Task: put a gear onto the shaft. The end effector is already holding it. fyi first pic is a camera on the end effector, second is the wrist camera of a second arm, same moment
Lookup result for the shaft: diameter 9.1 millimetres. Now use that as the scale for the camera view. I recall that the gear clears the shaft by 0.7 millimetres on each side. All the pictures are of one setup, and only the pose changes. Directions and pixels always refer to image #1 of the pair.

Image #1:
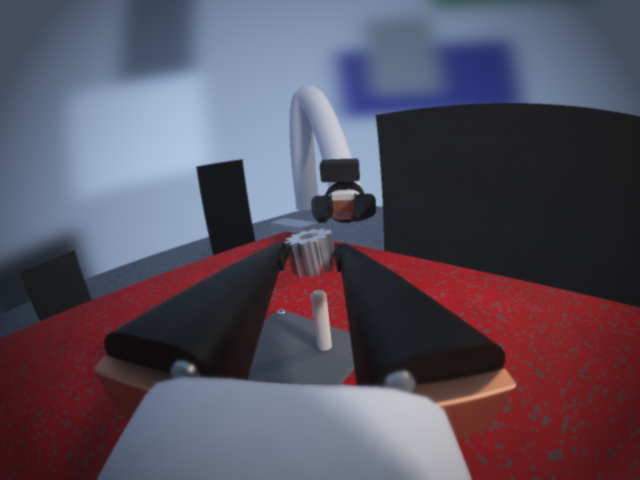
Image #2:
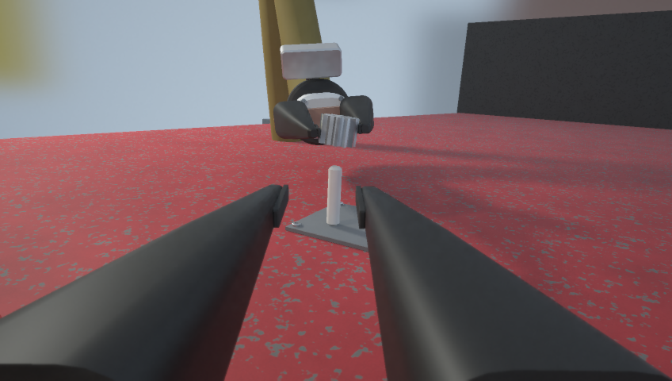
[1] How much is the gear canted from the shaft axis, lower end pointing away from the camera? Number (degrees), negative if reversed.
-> -1
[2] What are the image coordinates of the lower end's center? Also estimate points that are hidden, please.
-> (314,267)
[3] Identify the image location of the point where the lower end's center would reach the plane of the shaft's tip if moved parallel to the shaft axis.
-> (317,292)
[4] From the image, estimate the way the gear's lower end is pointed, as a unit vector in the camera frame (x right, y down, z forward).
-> [0.19, 0.93, 0.31]
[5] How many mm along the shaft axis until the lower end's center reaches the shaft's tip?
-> 15 mm

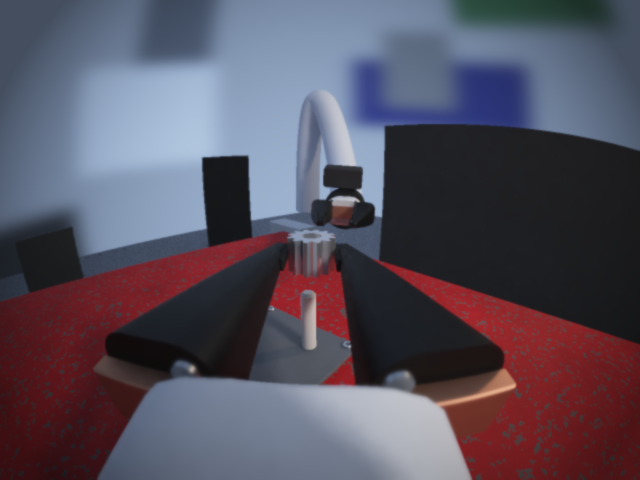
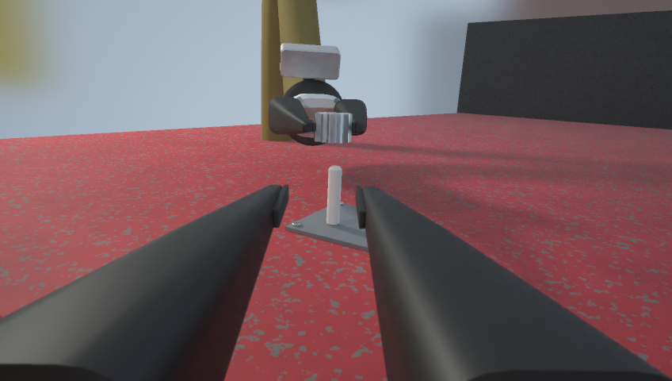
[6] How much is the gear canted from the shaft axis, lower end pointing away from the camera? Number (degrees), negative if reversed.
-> 1
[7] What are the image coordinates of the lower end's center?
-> (311,268)
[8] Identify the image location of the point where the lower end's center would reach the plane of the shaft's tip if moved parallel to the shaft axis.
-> (311,295)
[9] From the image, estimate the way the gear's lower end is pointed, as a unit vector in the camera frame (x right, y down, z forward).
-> [-0.01, 0.95, 0.32]
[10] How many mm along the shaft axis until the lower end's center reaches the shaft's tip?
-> 17 mm

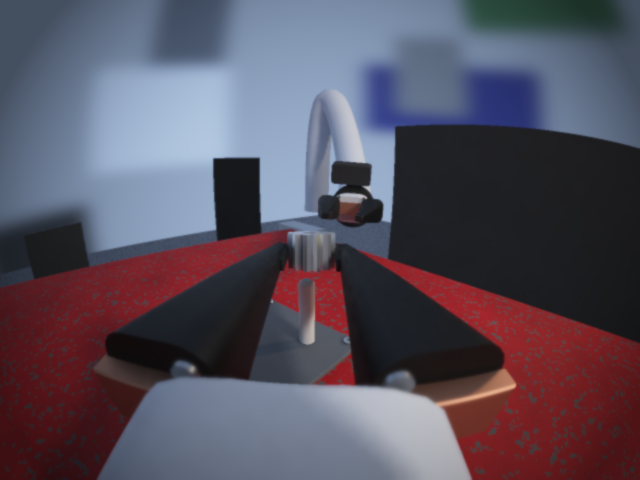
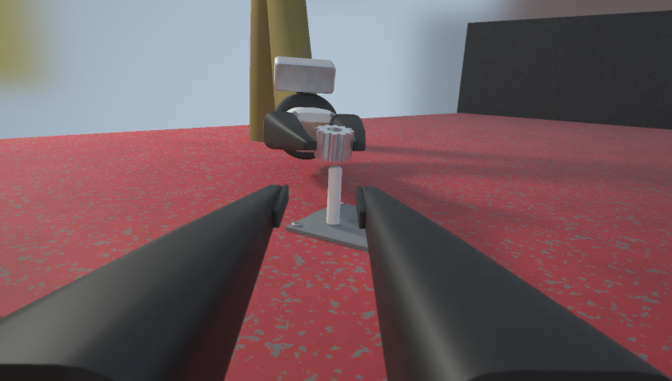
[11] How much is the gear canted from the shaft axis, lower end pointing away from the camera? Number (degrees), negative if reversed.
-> -9
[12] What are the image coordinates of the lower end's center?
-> (311,266)
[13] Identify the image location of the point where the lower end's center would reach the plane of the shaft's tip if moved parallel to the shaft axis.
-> (311,278)
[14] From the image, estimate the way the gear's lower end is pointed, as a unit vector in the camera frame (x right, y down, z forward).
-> [0.00, 0.99, 0.14]
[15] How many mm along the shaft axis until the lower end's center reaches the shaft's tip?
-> 7 mm

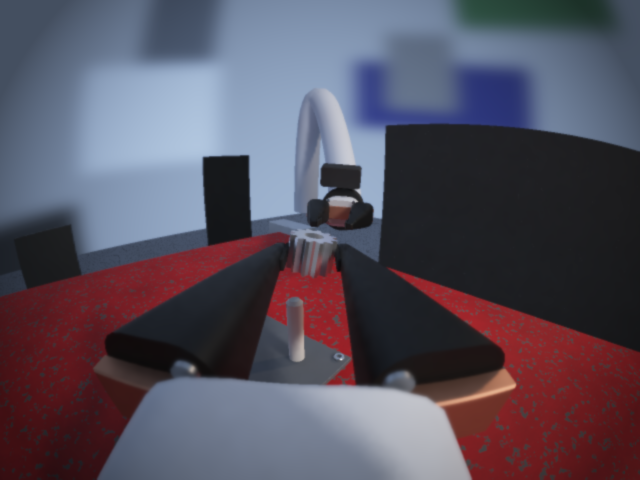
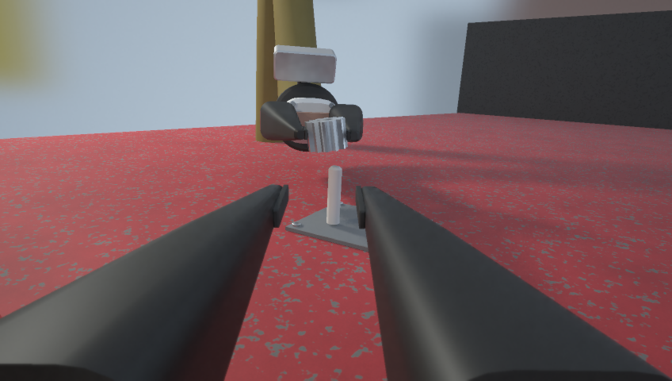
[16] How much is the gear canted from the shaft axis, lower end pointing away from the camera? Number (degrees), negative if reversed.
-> 1
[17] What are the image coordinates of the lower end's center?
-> (308,267)
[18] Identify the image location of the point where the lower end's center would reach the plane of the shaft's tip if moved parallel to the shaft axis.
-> (308,290)
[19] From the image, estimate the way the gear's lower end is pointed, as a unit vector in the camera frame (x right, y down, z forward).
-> [-0.17, 0.94, 0.30]
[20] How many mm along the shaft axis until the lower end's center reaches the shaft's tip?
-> 14 mm

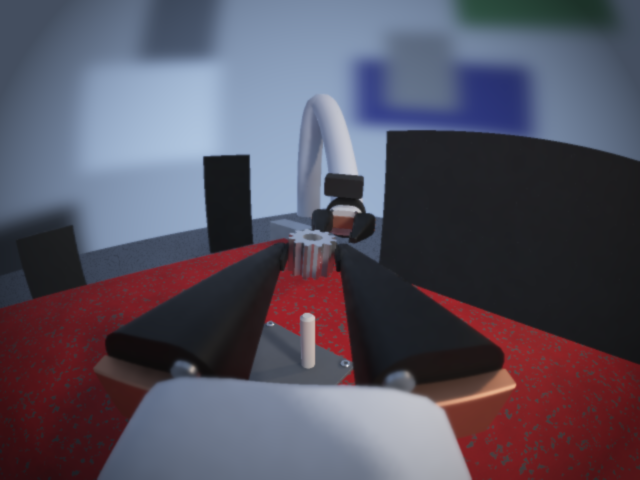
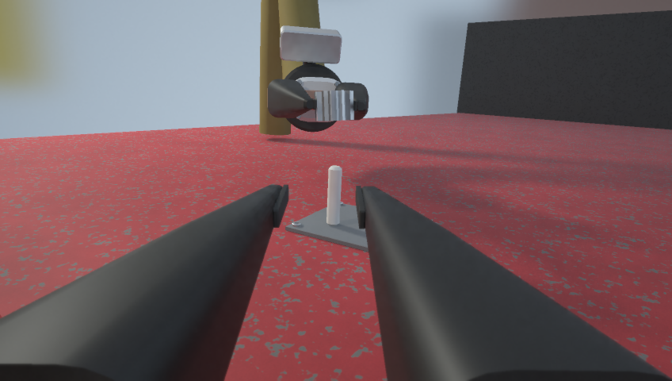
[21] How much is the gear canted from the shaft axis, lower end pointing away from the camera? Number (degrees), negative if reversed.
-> 5
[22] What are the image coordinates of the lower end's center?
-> (310,268)
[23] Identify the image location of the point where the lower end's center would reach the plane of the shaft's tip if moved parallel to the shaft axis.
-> (310,315)
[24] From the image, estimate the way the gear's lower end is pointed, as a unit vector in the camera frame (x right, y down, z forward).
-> [-0.08, 0.92, 0.38]
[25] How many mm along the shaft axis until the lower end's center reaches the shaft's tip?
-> 30 mm

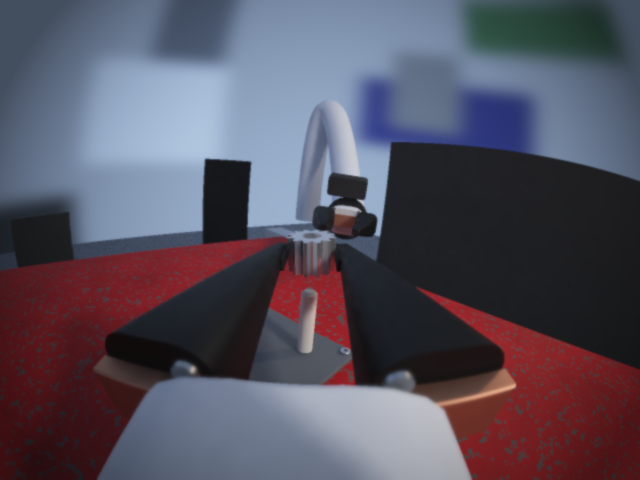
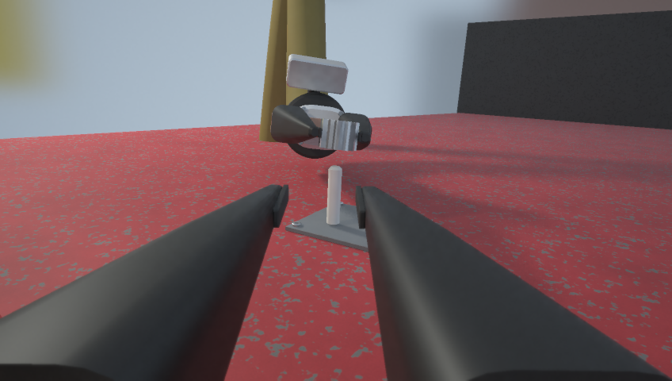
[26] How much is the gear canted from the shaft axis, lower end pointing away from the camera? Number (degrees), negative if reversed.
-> 4
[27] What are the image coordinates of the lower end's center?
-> (311,268)
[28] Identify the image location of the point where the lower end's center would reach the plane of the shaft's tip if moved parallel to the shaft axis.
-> (309,289)
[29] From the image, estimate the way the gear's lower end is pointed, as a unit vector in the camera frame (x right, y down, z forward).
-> [-0.01, 0.95, 0.32]
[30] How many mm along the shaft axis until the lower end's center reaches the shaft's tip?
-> 12 mm
